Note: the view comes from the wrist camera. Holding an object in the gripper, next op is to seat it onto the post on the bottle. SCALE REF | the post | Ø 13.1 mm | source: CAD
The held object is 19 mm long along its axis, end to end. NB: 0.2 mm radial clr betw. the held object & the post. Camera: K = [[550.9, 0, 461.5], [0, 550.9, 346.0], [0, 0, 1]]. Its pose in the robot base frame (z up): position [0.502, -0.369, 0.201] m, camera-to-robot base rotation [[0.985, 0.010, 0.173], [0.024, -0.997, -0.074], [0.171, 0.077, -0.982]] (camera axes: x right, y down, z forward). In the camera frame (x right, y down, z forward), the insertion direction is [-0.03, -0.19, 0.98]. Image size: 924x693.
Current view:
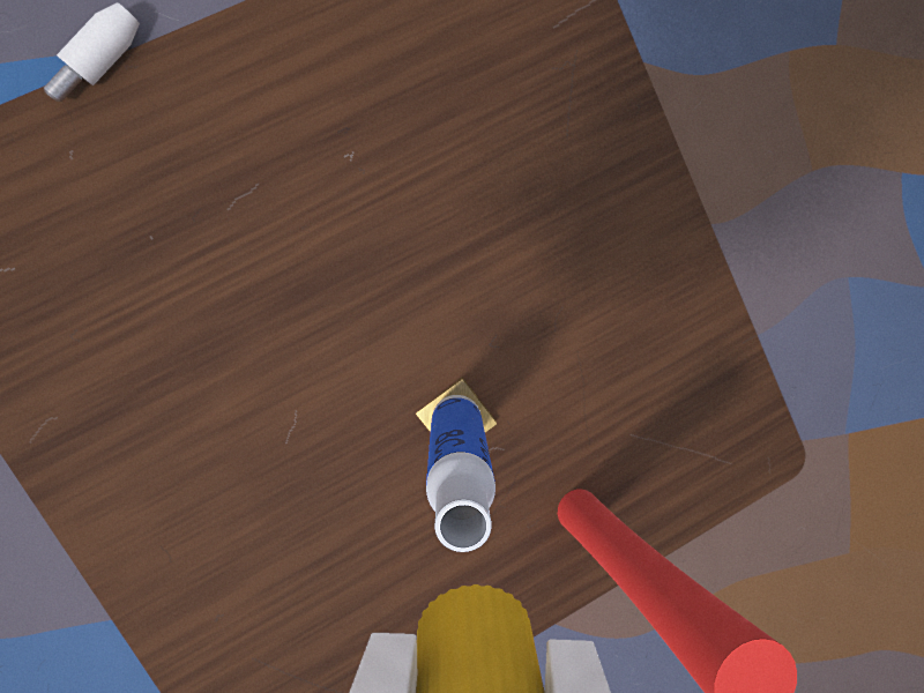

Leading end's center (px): (473, 630)
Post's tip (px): (463, 526)
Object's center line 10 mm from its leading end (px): (478, 688)
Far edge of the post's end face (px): (465, 552)
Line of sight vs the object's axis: 46°
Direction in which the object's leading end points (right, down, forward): [-0.05, -0.32, 0.95]
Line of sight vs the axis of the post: 29°
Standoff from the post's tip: 40.4 mm
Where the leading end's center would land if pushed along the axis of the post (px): (465, 508)

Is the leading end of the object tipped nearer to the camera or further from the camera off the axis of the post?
Nearer

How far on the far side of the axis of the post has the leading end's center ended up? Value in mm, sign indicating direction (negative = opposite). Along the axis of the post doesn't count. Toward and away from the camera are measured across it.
-4.5

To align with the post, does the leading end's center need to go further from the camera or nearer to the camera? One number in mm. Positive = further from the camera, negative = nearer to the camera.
+4.5

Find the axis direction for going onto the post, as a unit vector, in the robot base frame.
[0.14, 0.11, -0.98]

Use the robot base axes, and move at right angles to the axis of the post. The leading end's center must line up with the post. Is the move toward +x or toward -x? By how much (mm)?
-x, 0.2 mm

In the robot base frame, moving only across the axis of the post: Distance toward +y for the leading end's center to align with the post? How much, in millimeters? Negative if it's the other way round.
-4.5
